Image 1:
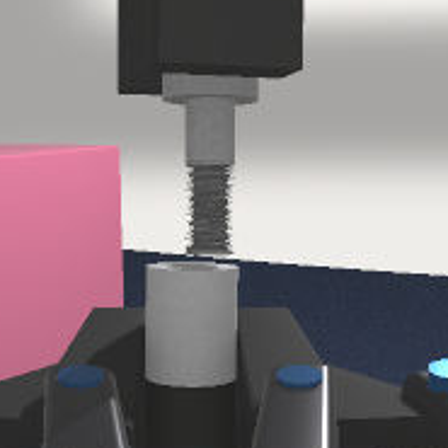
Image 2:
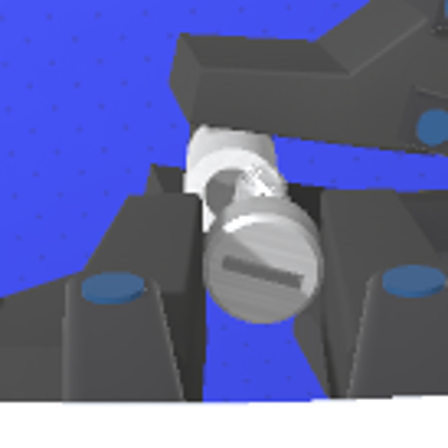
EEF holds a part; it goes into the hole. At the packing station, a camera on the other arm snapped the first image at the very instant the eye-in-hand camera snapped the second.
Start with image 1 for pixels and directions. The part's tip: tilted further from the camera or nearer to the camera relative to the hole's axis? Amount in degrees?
1.3 deg nearer
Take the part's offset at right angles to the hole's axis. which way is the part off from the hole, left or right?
right
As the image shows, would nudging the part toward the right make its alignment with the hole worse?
Yes
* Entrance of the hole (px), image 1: (192, 266)
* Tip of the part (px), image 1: (209, 254)
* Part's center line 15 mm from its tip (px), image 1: (210, 125)
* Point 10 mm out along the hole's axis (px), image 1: (193, 182)
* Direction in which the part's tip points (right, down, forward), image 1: [-0.01, 1.00, -0.08]
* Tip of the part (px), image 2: (261, 188)
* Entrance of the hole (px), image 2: (232, 194)
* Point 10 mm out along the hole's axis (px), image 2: (232, 226)
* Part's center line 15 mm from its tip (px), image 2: (262, 238)
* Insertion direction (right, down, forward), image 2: [-0.02, -0.14, 0.99]
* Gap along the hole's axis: 0.17 cm
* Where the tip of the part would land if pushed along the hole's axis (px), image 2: (260, 183)
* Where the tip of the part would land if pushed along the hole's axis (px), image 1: (209, 268)
